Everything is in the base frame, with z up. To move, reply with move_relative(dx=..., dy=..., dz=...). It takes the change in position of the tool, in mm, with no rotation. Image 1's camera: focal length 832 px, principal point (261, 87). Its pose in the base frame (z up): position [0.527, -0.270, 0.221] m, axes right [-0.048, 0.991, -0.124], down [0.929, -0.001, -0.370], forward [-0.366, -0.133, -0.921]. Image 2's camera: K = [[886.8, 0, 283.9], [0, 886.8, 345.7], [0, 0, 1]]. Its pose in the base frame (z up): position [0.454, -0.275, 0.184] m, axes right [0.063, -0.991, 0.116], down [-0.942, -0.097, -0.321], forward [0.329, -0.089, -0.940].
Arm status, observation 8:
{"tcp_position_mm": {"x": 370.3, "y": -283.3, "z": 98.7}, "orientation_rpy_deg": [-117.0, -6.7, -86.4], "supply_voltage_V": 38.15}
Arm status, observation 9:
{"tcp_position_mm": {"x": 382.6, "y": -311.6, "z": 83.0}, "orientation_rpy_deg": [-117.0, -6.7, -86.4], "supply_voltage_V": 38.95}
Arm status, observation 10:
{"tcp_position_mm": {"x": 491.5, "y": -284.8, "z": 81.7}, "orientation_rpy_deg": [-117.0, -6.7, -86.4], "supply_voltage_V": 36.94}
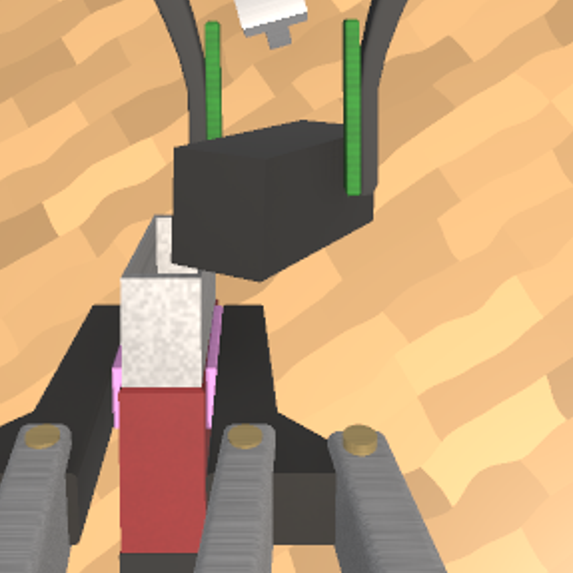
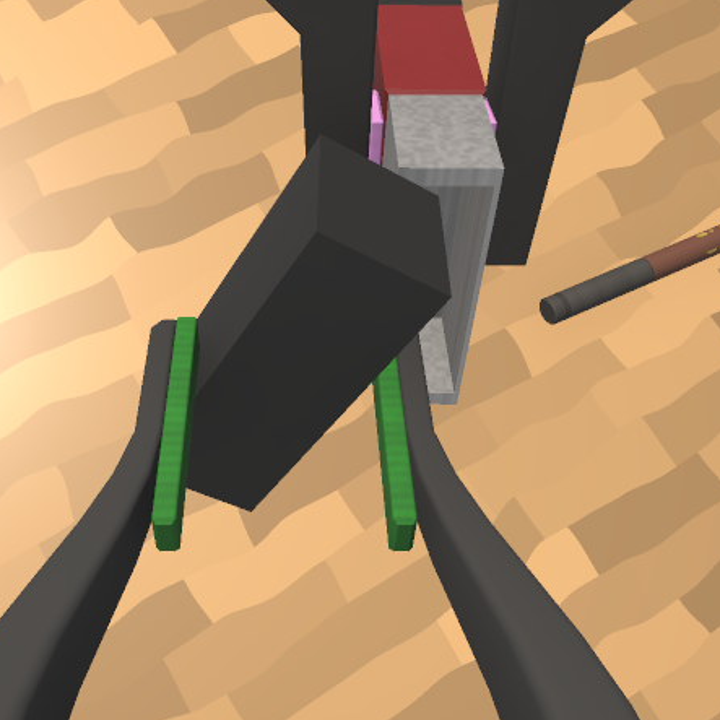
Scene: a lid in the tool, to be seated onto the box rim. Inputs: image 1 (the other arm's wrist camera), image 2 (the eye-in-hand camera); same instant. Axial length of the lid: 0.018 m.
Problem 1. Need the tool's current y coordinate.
-284.8 mm
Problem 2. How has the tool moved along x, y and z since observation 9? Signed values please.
{"x": 108.9, "y": 26.8, "z": -1.3}
